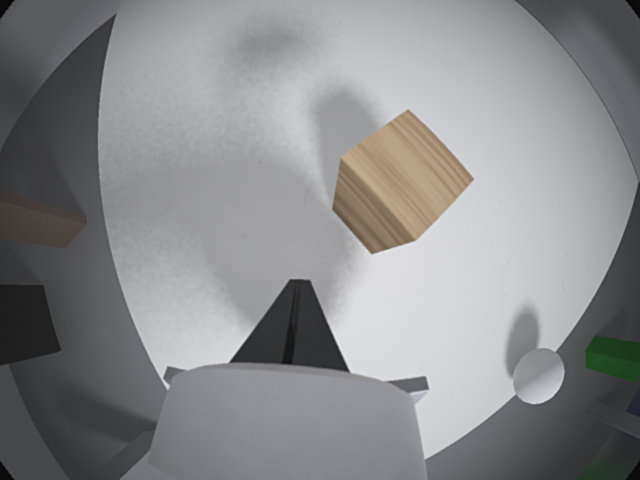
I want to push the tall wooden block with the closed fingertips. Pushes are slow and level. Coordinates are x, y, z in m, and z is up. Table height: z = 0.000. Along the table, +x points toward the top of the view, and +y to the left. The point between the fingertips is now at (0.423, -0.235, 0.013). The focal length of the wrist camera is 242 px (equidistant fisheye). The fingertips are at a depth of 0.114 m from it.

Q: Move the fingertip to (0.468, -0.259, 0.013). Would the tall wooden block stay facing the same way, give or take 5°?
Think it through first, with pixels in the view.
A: The push goes from (300, 287) to (349, 197).
In the view, it goes mostly up.
The center of mass is at (387, 196). Projected to the push's height, it's at (378, 207).
The push's line passes left of the center of mass.
Pushing up, left of the center of mass, turns it clockwise.
Answer: No
